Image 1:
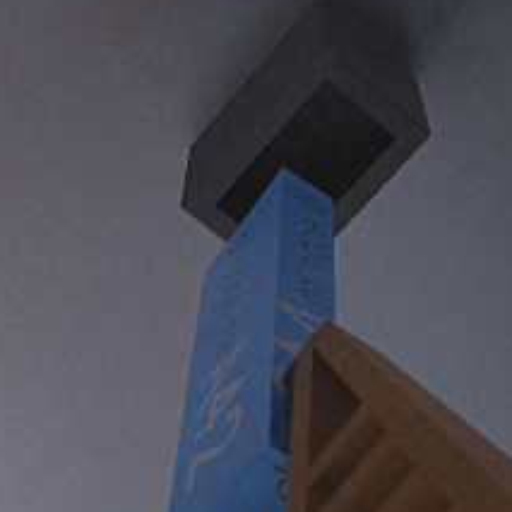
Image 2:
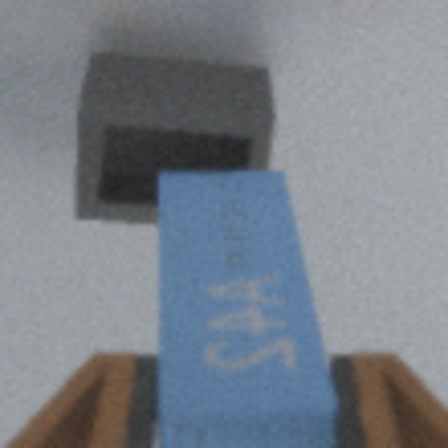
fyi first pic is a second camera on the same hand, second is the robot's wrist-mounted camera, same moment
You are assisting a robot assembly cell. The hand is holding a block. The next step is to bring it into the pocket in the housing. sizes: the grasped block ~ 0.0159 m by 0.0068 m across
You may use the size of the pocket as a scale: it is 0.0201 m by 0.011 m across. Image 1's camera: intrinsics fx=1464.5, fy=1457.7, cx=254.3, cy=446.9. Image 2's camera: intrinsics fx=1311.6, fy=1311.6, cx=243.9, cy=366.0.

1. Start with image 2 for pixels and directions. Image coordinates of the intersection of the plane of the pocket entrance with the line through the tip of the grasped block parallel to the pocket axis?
(221, 174)
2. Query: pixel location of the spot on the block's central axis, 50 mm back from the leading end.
(242, 392)
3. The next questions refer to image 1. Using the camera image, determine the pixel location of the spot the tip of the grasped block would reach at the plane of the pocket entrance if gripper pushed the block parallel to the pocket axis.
(268, 211)
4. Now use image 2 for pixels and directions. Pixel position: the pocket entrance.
(173, 169)
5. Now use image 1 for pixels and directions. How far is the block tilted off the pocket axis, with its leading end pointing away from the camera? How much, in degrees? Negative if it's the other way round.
-1
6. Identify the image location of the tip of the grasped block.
(267, 235)
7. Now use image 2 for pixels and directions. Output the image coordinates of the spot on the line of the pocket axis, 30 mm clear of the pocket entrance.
(167, 263)
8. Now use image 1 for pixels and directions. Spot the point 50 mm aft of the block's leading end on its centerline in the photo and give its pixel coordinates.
(251, 467)
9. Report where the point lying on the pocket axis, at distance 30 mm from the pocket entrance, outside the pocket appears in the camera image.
(307, 274)
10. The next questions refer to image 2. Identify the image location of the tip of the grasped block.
(221, 196)
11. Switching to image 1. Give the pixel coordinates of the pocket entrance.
(304, 172)
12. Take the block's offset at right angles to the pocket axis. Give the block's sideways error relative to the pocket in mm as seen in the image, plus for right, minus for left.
-4.3 mm
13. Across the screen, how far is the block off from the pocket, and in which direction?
4.3 mm to the left
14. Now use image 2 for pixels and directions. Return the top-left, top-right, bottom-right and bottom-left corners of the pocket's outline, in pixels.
(99, 124), (252, 136), (244, 213), (96, 201)
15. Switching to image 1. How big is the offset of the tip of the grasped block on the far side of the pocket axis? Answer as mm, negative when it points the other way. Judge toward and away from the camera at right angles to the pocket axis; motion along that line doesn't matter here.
4.8
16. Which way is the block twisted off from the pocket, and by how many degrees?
Counterclockwise, 6°
